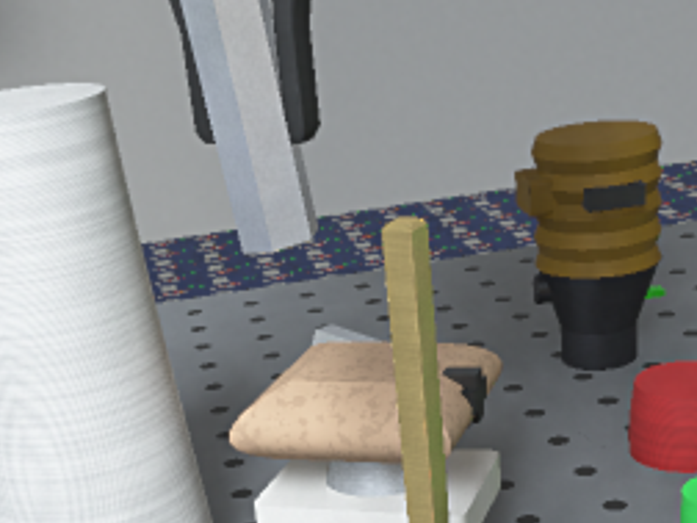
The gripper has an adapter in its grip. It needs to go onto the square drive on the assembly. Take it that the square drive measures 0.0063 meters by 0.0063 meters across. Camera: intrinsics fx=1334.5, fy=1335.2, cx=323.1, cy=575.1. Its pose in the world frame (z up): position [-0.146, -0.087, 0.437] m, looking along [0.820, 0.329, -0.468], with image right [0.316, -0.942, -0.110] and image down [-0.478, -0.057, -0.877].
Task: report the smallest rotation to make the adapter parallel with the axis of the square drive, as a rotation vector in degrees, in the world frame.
[6, 2, 0]
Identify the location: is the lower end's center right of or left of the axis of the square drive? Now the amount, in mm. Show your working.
Lower end at (281, 241), square drive at (404, 220)
Gap along the axis ≈ 0.8 mm
Pushed straight on, it lands at (281, 246)
Its miss has a component of 124.3 px left
Scale that way ≈ 5.62 px/mm
Offset = 124.3 / 5.62 = 22.1 mm
=> left, 22.1 mm
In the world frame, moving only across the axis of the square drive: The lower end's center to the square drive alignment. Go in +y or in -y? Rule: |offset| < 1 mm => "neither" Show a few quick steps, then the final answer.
Move right ≈ 22.1 mm, along [0.33, -0.94, 0.00]
Move away from the camera ≈ 8.4 mm, along [0.94, 0.33, 0.00]
y: 22.1 × -0.94 + 8.4 × 0.33 = -18.0 mm
=> -y
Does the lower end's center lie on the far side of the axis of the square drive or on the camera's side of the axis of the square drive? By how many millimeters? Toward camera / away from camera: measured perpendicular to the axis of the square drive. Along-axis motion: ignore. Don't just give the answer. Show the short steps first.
Lower end at (281, 241), square drive at (404, 220)
Gap along the axis ≈ 0.8 mm
Pushed straight on, it lands at (281, 246)
Its miss has a component of 11.6 px towards the camera
Scale that way ≈ 1.38 px/mm
Offset = 11.6 / 1.38 = 8.4 mm
=> camera's side, 8.4 mm
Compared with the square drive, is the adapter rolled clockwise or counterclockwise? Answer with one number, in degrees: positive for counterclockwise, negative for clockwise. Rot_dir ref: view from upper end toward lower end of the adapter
-6
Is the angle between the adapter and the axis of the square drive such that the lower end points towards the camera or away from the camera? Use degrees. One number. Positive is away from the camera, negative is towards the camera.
0
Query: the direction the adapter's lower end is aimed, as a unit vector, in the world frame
[0.04, -0.10, -0.99]
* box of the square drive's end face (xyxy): [384, 216, 423, 224]
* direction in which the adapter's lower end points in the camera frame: [0.21, 0.86, 0.46]
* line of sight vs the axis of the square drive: 77°
